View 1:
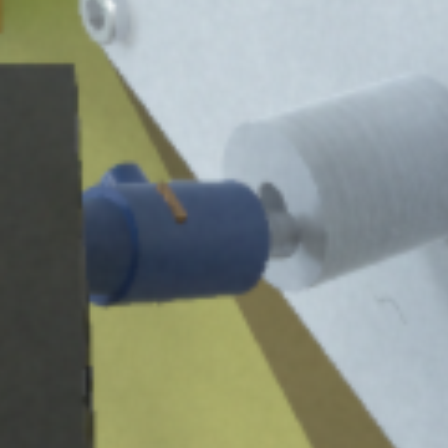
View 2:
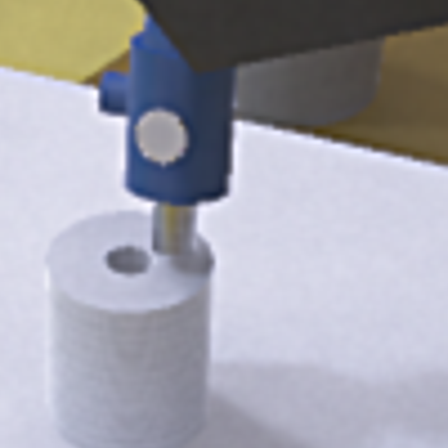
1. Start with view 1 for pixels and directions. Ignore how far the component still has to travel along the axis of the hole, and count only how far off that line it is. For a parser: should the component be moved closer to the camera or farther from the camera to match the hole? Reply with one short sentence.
It should be moved farther from the camera.

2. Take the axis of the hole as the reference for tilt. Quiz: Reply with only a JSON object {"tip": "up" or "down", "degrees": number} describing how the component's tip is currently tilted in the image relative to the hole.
{"tip": "down", "degrees": 12}

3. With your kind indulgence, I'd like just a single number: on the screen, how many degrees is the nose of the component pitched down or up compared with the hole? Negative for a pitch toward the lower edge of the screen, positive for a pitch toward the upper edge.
-12°

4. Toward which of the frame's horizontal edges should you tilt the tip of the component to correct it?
Toward the top edge

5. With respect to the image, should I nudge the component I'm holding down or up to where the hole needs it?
up

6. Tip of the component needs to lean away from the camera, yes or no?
No

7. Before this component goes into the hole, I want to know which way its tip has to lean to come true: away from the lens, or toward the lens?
Toward the lens

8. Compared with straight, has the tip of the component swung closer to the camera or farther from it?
farther
